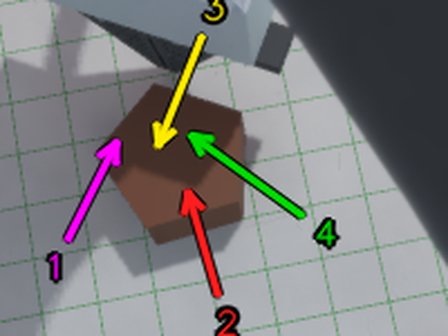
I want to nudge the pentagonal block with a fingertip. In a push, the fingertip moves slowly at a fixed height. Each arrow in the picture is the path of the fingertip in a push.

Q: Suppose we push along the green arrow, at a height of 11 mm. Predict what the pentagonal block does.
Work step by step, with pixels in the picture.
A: The push goes from [301, 215] to [191, 135].
In the picture, it goes mostly left.
The center of mass is at [179, 166].
The push's line passes above the center of mass.
Pushing left, above the center of mass, turns it counterclockwise.
Answer: It slides, and turns counterclockwise by about 30° (seen from above).
